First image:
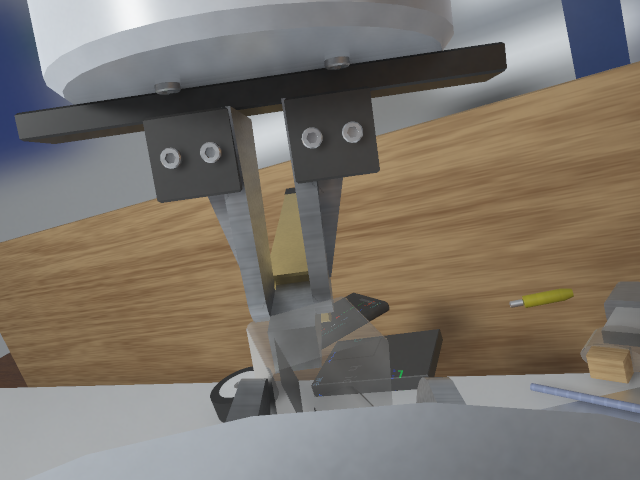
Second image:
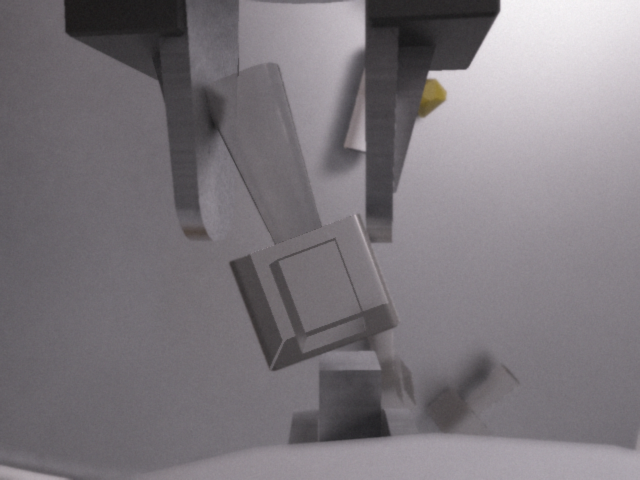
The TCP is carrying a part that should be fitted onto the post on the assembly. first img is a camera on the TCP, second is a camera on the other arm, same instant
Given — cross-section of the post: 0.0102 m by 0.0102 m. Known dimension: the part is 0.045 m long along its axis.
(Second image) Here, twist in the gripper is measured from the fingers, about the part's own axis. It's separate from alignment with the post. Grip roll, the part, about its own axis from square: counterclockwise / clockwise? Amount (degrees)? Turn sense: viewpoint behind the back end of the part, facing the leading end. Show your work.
Across its leading end, its midline runs from x=277, y=354 to x=394, y=312
Square in the fingers, that would run from x=278, y=352 to x=394, y=313
So it's rolled about 6° counterclockwise
Answer: Counterclockwise, 6°
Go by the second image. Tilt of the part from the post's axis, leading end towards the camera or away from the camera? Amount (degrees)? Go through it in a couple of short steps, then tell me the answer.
If it were straight, the part would be seen about 75° from end-on
It's seen about 78° from end-on
Its back end leans 78 - 75 = 3° away from the camera, so its leading end points towards the camera
Answer: Towards, 3°
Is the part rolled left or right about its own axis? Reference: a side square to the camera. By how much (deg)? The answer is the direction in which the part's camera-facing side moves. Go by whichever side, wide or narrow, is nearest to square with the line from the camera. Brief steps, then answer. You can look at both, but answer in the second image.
Across its leading end, its midline runs from x=277, y=354 to x=394, y=312
Square to the camera, that would run from x=276, y=356 to x=393, y=311
So it's rolled about 5° left
Answer: Left, 5°
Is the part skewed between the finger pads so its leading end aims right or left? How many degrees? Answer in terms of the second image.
Right, 21°
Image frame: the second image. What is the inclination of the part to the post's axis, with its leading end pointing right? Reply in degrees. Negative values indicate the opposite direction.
21
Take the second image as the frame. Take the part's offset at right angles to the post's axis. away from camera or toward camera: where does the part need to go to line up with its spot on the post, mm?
away from camera, 2.3 mm
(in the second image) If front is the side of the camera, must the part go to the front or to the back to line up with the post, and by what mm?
To the back, 2.3 mm.
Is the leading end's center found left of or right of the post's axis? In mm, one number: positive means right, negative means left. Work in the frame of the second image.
-2.2
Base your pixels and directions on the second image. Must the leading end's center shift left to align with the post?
No
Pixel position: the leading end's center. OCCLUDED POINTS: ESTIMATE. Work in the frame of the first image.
x=303, y=353
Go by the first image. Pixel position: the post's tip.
x=295, y=350
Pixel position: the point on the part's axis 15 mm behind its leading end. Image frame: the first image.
x=331, y=396
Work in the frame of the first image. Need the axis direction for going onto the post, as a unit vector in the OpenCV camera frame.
[-0.02, -0.32, 0.95]
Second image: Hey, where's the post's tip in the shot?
x=348, y=360
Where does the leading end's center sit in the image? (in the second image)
x=335, y=333
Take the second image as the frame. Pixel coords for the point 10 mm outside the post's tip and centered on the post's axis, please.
x=348, y=303
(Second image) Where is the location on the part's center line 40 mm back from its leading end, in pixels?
x=251, y=110
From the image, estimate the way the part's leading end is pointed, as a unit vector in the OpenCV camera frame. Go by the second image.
[0.35, 0.94, 0.02]
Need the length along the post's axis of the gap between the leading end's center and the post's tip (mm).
5.3 mm
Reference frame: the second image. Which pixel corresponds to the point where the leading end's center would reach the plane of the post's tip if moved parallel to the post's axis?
x=335, y=364
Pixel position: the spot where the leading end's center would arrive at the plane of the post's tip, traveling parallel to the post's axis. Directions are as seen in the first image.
x=304, y=339
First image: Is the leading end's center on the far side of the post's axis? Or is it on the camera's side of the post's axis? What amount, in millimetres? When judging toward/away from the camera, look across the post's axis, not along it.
Camera's side, 2.6 mm
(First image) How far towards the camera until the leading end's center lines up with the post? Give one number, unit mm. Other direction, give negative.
-2.6
